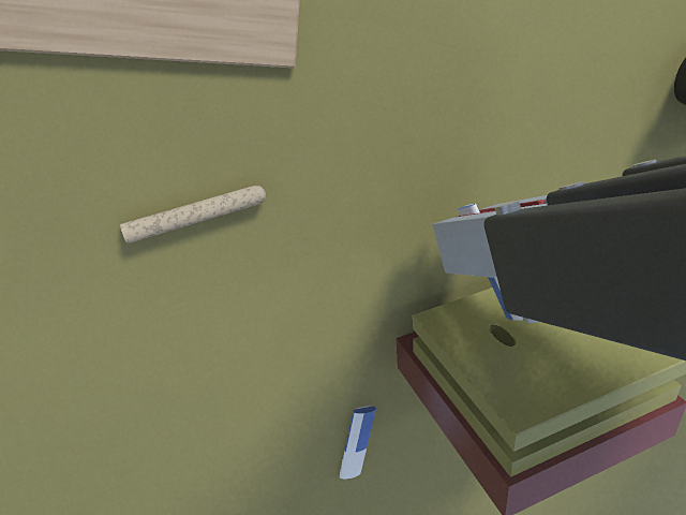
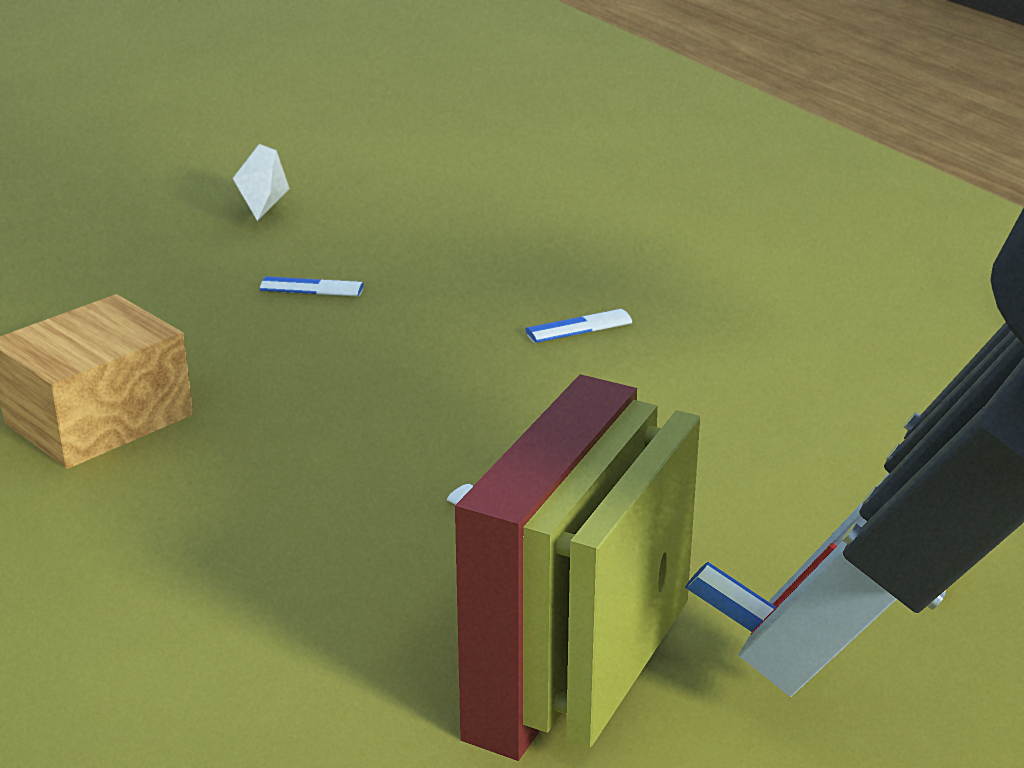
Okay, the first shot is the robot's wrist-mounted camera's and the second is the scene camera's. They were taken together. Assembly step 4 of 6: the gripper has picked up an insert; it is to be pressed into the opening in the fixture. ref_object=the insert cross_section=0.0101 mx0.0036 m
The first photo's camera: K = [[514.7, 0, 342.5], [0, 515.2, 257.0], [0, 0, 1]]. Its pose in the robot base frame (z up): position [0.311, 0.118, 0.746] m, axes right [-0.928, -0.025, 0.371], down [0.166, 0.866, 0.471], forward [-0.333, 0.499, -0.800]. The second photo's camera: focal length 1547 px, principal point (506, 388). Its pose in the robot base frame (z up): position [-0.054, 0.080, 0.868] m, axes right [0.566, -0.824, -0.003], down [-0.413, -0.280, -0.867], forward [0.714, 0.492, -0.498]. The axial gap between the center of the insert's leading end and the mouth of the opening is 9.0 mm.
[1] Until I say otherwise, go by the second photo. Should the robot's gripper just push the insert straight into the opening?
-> Not yet. Swing the insert's rear end 17.2 degrees up in the image and 28.2 degrees towards the camera, pivoting on its tip. Move the insert 1.8 mm down in the image and 3.6 mm away from the camera. Then push it straight in.
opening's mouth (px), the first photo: (501, 334)
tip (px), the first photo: (516, 317)
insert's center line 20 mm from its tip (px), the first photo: (489, 257)
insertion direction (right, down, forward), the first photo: [0.10, 0.84, 0.54]
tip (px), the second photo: (696, 574)
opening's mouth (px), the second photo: (662, 572)
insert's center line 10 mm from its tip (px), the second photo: (731, 598)
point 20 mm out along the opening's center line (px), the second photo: (742, 595)
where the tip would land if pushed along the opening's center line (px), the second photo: (660, 564)
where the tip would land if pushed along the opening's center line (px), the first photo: (513, 339)

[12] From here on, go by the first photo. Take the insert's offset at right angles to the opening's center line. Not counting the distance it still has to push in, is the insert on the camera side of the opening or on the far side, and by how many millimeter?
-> On the camera side, 1.6 mm.

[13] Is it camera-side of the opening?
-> Yes.
